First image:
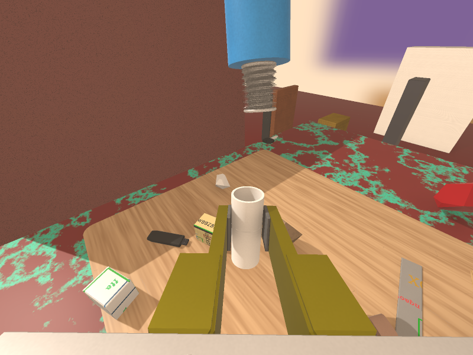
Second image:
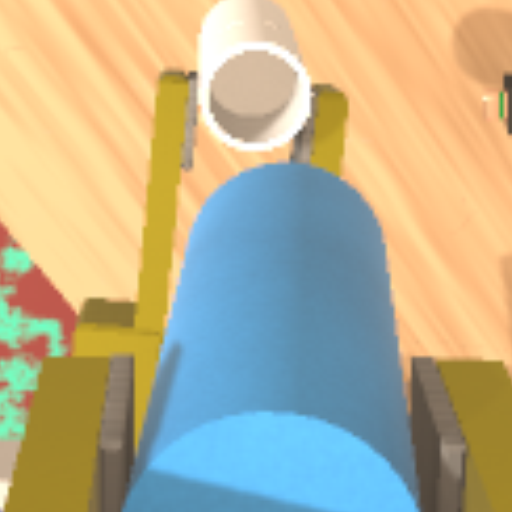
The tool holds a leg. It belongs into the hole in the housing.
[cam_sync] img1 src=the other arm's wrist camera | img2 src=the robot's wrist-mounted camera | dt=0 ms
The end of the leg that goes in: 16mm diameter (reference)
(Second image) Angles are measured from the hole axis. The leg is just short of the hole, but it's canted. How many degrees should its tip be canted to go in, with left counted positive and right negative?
+4°
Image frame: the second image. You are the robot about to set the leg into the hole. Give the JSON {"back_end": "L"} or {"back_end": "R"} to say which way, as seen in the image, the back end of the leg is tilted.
{"back_end": "L"}
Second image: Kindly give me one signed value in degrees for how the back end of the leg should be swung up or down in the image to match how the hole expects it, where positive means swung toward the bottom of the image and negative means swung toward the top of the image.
+4°
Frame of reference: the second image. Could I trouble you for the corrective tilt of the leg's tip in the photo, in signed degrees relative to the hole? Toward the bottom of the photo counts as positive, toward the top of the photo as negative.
-4°
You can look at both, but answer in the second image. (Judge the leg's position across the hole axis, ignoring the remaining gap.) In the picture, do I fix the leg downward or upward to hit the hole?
Fix it upward in the picture.
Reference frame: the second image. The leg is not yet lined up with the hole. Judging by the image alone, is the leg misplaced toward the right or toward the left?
Toward the right
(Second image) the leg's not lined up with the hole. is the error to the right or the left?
to the right
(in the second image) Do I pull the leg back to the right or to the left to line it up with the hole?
left
